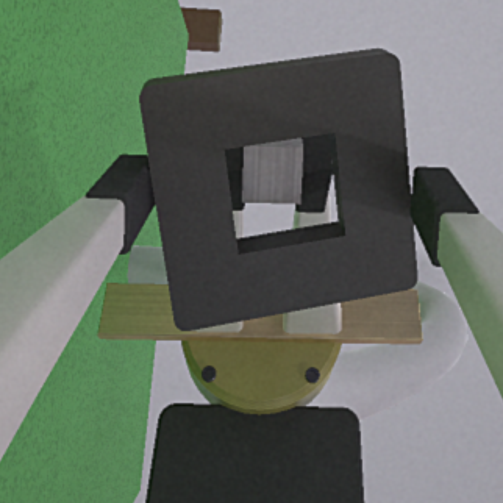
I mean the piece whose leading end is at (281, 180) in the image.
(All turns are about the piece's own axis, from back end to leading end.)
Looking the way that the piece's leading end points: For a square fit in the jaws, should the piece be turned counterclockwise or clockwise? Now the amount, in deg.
Clockwise, 9.0°
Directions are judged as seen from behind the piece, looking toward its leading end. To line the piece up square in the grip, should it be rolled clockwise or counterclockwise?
Clockwise
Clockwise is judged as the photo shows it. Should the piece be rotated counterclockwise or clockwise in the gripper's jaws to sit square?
Clockwise
